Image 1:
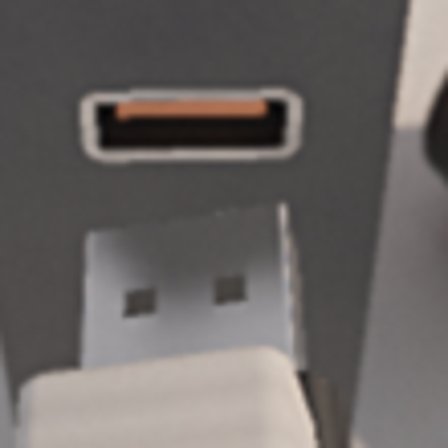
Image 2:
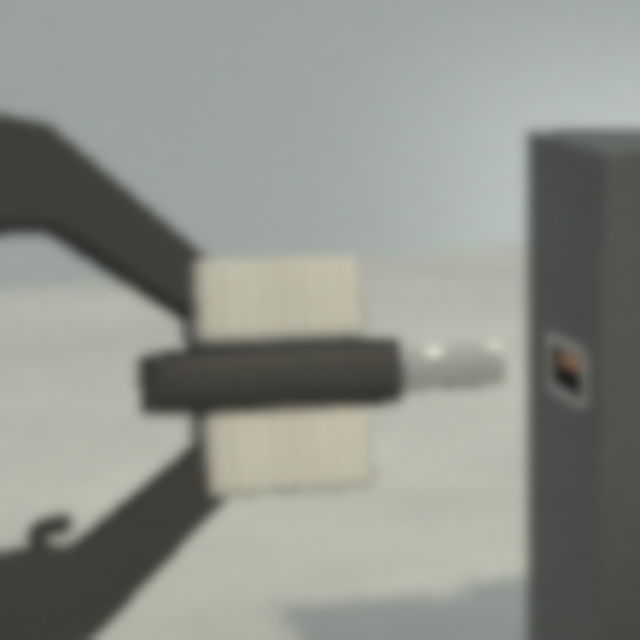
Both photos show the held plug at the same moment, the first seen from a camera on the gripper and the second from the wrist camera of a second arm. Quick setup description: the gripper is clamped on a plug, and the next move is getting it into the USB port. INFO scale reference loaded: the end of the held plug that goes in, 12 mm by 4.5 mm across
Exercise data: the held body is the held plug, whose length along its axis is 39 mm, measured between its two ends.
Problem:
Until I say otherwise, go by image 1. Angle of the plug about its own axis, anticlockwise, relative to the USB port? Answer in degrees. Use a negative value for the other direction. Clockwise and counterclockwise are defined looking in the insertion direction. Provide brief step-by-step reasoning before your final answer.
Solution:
Across its leading end, its midline runs from [97, 250] to [290, 222]
Matched to the USB port, that would run from [93, 238] to [291, 235]
So it's rolled about 13° anticlockwise
So: +13

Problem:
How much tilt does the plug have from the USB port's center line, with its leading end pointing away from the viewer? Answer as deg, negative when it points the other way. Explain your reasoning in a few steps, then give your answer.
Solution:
If it were straight, the plug would be seen about 54° from end-on
It's seen about 54° from end-on
Its tail end leans 54 - 54 = 0°
So: 0

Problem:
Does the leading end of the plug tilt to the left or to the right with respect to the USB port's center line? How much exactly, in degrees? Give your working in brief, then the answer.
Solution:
Leading end at [192, 236]
10 mm back along its center line: [194, 384]
If it were straight, that would be at [194, 384]
The difference has a component of 0.0 px to the right
At about 17.97 px/mm, that's 0.0 / 17.97 = 0.0 mm
Its tail end leans asin(0.0 / 10) = 0° that way
So: 0°
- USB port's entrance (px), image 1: [191, 125]
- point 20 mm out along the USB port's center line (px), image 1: [195, 400]
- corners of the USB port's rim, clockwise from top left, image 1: [92, 100], [289, 97], [286, 149], [97, 152]
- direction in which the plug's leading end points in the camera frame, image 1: [-0.02, -0.70, 0.71]
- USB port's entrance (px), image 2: [566, 369]
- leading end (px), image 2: [488, 367]
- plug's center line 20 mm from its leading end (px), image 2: [318, 375]
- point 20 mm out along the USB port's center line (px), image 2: [399, 378]
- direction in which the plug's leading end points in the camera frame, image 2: [0.94, -0.08, 0.34]
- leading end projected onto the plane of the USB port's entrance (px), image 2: [565, 363]
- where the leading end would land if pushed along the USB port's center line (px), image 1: [191, 117]
